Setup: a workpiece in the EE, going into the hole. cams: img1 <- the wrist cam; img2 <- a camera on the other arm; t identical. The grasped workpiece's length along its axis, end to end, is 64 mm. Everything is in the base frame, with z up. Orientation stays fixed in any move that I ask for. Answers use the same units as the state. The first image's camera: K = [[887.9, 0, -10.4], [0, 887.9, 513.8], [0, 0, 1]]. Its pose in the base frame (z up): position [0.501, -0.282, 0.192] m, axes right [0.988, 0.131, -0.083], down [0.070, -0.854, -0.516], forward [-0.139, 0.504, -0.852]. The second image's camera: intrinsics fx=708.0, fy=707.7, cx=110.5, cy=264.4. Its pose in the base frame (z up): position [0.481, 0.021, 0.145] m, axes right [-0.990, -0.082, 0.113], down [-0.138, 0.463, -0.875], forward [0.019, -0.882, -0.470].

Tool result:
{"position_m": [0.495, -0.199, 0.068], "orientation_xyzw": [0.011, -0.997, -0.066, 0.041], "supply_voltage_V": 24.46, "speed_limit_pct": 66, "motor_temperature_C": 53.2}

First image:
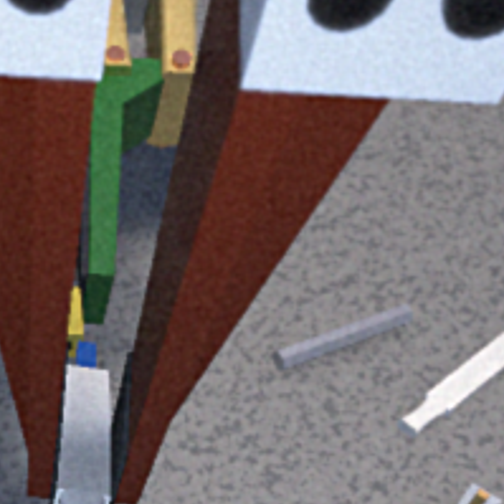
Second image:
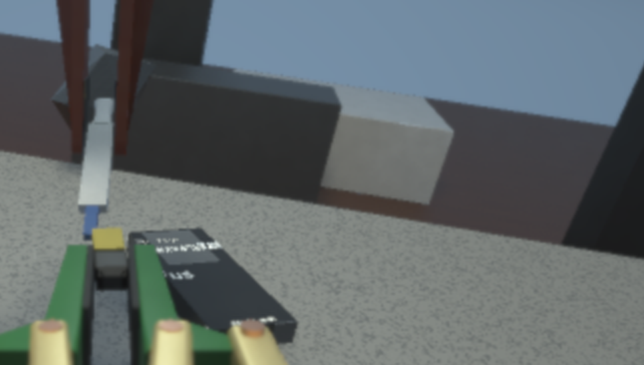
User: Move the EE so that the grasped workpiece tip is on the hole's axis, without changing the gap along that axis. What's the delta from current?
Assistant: [-0.005, -0.001, 0.000]
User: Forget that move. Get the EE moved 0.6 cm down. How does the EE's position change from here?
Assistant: [0.000, 0.000, -0.006]
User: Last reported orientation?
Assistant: [0.011, -0.997, -0.066, 0.041]
